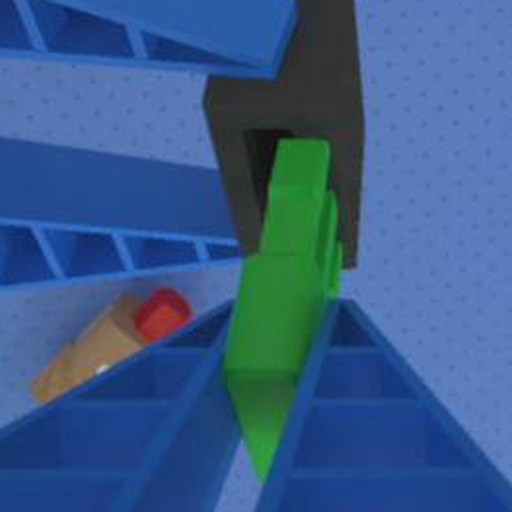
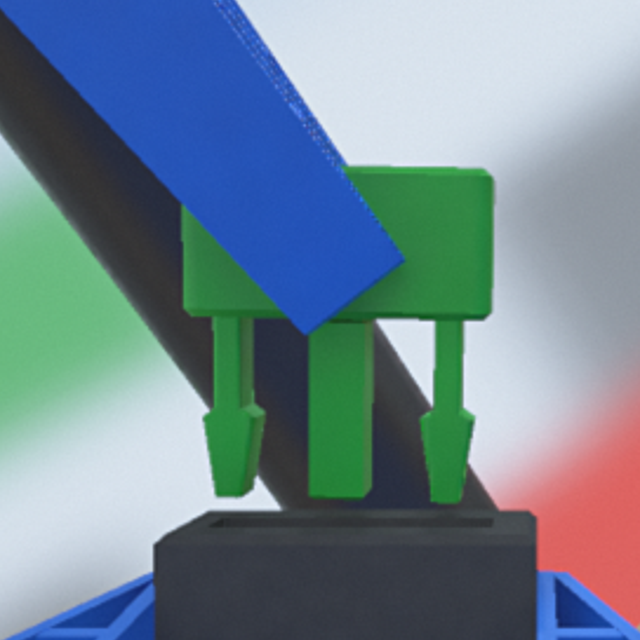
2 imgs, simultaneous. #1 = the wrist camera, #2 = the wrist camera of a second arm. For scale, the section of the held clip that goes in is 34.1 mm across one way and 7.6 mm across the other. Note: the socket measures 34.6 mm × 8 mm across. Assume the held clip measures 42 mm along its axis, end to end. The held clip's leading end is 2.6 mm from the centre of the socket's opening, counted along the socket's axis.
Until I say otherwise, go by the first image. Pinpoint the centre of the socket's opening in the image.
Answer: (279, 197)
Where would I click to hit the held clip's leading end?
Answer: (313, 200)
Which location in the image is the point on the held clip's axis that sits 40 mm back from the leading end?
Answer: (278, 429)
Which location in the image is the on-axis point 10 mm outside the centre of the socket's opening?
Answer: (273, 246)
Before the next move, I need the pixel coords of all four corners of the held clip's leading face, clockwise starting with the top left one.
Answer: (278, 139), (327, 140), (342, 253), (300, 252)
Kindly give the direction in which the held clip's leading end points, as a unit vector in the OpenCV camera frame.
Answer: [0.03, -0.76, 0.65]
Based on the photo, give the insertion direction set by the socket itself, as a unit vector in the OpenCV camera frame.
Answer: [-0.01, -0.75, 0.66]
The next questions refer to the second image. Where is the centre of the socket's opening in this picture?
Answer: (354, 522)
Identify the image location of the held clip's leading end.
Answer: (341, 495)
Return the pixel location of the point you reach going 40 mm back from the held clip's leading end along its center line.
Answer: (341, 180)
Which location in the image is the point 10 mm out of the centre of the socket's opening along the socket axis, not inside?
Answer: (353, 442)
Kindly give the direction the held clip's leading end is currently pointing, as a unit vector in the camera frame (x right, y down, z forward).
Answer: [-0.02, 0.99, 0.10]
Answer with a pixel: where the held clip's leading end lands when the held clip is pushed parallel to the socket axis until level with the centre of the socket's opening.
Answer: (341, 515)
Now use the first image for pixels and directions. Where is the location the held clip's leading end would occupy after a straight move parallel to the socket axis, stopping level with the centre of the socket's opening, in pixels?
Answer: (314, 188)
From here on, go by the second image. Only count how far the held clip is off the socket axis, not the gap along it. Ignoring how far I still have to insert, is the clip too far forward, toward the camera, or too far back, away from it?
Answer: It's too far back.
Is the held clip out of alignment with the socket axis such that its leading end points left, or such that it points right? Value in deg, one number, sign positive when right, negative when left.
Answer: -1
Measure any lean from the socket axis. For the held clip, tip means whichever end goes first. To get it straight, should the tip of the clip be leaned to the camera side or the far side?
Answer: Lean it 2° to the camera side.
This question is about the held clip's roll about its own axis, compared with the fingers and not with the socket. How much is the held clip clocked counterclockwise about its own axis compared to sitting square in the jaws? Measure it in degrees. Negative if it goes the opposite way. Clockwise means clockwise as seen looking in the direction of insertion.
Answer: 0
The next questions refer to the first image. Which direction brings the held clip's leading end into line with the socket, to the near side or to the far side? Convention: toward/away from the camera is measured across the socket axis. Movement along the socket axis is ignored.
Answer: far side
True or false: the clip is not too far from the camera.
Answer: True
